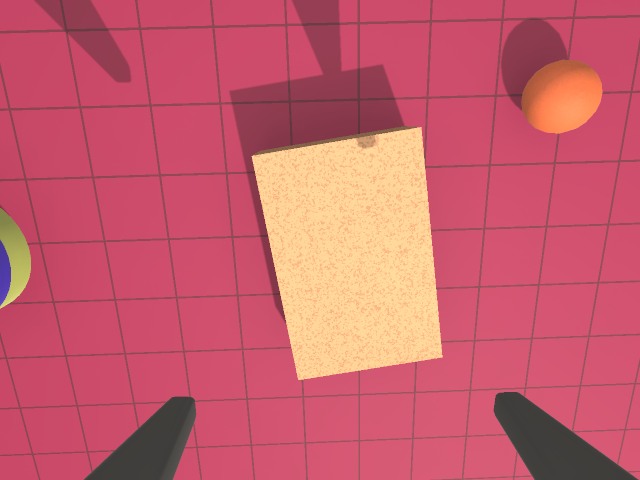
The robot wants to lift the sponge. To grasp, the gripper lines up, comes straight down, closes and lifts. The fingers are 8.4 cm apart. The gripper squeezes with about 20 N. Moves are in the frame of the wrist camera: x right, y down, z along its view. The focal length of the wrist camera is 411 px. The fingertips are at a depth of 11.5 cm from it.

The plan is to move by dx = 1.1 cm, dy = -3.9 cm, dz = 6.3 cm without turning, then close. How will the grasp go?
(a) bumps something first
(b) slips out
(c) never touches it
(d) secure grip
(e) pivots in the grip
c

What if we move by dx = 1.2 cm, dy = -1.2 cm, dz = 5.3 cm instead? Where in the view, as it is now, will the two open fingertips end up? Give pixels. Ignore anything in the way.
[264, 324] and [468, 322]

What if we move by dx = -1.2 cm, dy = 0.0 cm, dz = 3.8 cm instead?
[194, 365] and [419, 362]

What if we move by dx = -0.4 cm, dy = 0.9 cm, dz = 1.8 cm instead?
[200, 411] and [458, 407]

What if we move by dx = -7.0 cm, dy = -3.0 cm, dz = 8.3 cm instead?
[101, 273] and [276, 272]

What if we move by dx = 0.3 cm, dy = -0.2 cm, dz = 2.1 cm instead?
[225, 375] and [478, 372]
